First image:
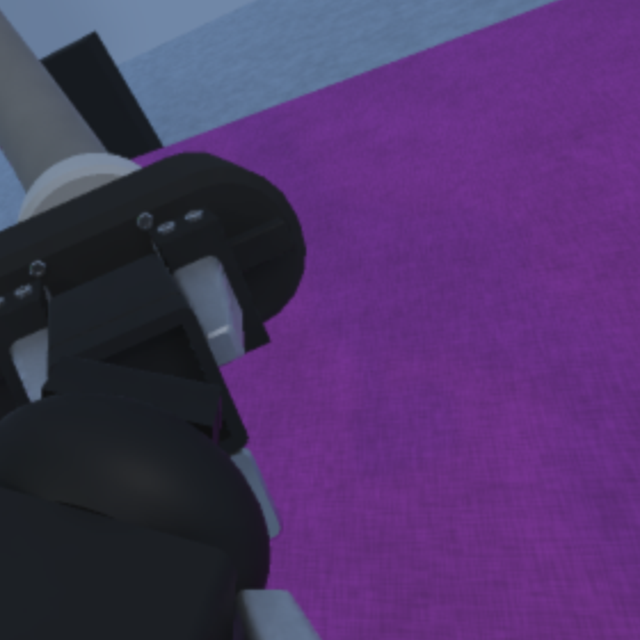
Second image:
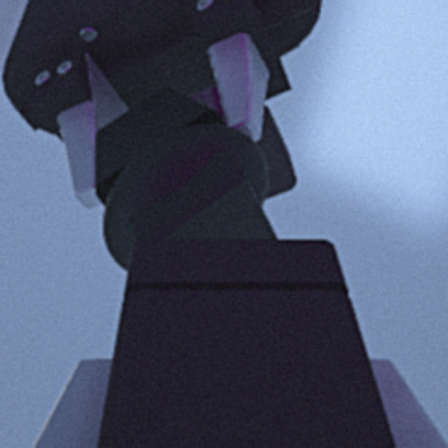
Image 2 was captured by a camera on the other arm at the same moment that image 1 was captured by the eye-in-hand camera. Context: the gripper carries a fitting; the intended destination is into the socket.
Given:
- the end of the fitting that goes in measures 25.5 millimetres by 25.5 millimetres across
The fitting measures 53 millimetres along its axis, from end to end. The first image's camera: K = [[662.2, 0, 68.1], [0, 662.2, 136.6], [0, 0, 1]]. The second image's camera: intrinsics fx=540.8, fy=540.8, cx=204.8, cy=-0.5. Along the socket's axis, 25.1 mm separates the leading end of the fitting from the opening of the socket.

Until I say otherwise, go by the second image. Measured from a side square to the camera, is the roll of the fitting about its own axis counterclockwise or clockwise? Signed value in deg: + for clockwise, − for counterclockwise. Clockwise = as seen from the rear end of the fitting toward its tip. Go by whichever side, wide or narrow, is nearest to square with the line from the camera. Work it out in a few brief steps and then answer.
Across its tip, its midline runs from (171, 285) to (264, 215)
Square to the camera, that would run from (171, 285) to (264, 215)
So it's rolled about 0°
Answer: 0
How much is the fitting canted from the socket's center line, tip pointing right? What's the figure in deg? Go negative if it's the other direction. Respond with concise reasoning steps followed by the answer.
Tip at (218, 249)
50 mm back along its center line: (145, 131)
If it were straight, that would be at (214, 125)
The difference has a component of 68.6 px left
At about 3.36 px/mm, that's 68.6 / 3.36 = 20.4 mm
Its rear end leans asin(20.4 / 50) = 24° that way, so its tip points right
Answer: 24
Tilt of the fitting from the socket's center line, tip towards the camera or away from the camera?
Away
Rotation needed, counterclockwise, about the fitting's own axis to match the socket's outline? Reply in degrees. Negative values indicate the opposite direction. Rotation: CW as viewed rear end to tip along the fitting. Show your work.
Across its tip, its midline runs from (171, 285) to (264, 215)
Matched to the socket, that would run from (165, 267) to (267, 232)
So it's rolled about 25° clockwise
Answer: 25
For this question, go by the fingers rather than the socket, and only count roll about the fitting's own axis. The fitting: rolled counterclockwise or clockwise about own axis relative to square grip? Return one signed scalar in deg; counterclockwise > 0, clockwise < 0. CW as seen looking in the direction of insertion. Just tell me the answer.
3
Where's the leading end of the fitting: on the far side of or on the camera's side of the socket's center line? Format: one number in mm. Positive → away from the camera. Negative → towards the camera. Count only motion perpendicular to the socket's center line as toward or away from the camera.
9.4
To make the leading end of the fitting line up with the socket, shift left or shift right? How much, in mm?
1.9 mm right
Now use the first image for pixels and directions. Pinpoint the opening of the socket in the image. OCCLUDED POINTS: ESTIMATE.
(148, 406)
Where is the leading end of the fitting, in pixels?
(139, 435)
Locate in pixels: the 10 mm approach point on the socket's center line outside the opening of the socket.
(156, 433)
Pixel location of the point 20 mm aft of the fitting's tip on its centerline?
(102, 533)
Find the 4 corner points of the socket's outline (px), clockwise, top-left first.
(63, 376), (182, 323), (232, 436), (115, 487)
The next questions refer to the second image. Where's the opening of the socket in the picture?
(232, 318)
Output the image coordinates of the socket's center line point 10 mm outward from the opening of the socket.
(229, 270)
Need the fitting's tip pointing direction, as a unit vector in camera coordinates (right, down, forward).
[0.41, 0.29, -0.86]
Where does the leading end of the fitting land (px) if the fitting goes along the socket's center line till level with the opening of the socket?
(222, 360)
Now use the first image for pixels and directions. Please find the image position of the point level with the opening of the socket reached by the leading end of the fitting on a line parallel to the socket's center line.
(123, 368)
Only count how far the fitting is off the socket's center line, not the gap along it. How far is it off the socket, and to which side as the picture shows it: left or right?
2.9 mm to the left
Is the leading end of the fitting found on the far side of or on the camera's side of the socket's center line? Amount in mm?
9.1 mm to the camera's side
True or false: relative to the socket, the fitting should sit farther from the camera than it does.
True
